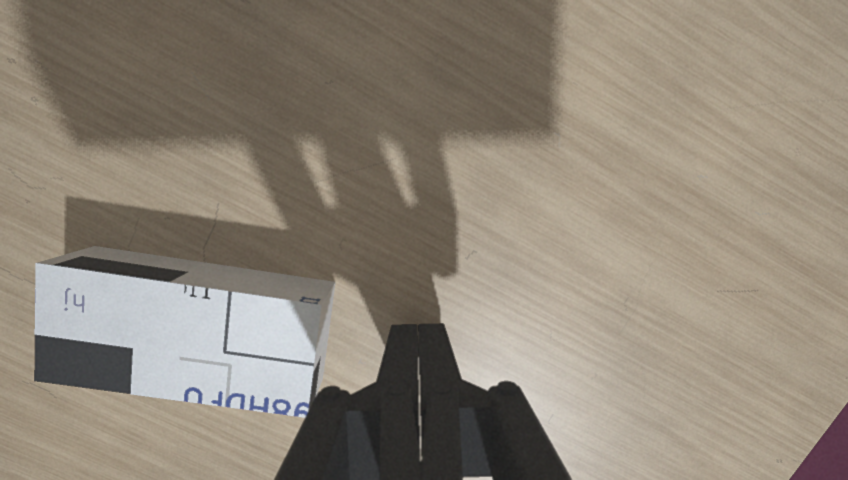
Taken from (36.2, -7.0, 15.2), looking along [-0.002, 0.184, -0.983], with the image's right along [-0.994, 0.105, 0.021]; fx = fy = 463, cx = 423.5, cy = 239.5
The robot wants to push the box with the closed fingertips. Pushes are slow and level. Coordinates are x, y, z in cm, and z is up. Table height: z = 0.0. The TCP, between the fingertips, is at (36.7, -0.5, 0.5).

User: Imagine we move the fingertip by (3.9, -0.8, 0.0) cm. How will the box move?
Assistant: It slides along with almost no turn.

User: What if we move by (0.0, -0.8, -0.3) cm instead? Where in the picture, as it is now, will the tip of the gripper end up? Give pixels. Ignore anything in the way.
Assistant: (415, 323)
